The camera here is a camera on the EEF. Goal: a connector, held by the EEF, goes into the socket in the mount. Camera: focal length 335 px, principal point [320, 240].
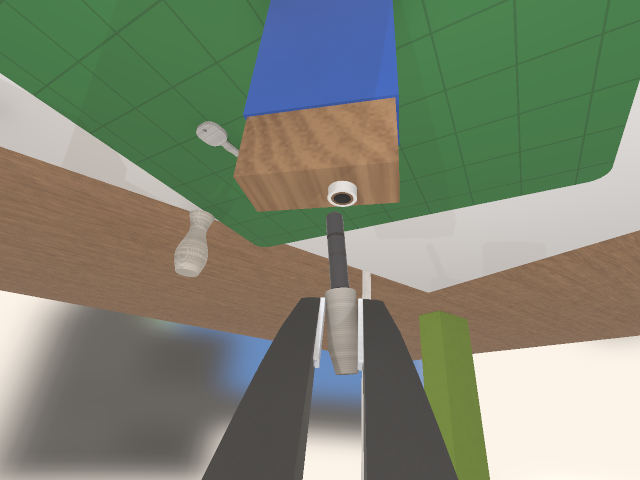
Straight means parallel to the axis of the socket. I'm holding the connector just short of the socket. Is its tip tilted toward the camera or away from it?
Toward the camera.

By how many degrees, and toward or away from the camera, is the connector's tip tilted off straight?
2 degrees, toward the camera.

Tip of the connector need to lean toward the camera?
No

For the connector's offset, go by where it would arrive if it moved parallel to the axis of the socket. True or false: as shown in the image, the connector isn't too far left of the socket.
False

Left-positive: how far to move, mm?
-2.9 mm

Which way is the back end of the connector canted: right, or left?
It's canted right.

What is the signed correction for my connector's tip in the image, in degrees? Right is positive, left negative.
7°

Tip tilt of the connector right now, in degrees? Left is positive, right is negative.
+7°

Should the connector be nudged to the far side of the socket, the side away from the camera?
Yes

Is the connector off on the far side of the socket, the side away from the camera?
No

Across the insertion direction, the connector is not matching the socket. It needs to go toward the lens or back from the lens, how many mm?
Back from the lens, 2.9 mm.
